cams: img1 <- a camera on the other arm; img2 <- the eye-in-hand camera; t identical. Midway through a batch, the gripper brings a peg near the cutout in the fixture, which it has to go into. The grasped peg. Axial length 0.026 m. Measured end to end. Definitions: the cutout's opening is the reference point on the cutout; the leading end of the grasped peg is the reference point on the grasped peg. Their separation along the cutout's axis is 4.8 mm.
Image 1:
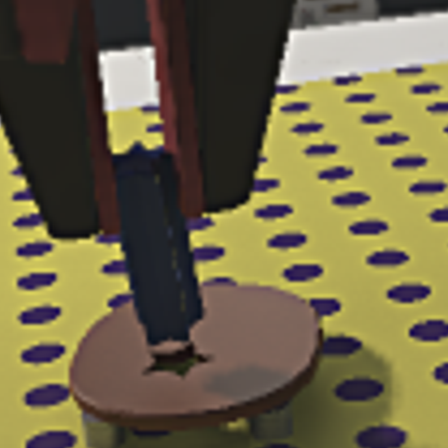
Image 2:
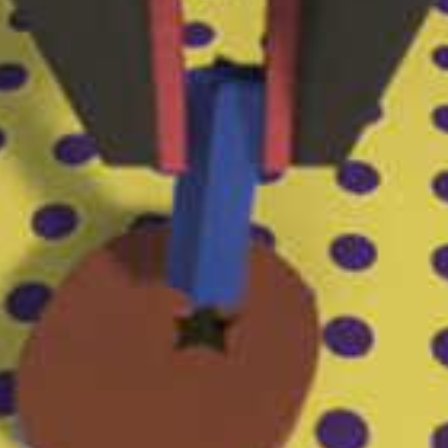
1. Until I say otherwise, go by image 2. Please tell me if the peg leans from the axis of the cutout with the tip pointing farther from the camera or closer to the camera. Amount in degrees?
Closer, 15 degrees
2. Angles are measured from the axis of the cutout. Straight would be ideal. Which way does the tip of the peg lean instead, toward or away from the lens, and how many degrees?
Toward the lens, 15°
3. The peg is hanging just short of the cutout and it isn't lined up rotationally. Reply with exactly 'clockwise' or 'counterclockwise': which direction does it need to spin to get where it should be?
clockwise
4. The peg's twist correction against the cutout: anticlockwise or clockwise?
The twist correction is clockwise.
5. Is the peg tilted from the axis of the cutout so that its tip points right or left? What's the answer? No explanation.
Left
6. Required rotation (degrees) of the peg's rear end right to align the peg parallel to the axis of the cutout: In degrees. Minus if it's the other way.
-6
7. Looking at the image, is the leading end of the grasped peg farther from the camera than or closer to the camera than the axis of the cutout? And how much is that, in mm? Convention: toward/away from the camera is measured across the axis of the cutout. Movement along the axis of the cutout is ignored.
Farther, 1 mm
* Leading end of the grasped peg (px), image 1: [171, 329]
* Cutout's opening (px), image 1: [176, 360]
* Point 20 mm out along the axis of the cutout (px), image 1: [155, 209]
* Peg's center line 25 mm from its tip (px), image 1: [136, 163]
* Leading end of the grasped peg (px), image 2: [204, 290]
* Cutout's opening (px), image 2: [202, 322]
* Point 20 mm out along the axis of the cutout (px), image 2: [201, 203]
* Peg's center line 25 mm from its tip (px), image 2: [230, 77]
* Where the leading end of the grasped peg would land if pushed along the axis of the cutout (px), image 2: [205, 316]
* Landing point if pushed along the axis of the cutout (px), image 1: [176, 364]
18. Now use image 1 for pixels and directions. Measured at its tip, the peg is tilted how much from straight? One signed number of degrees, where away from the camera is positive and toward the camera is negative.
+16°
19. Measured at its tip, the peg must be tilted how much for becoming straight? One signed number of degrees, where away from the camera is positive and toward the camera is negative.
-16°
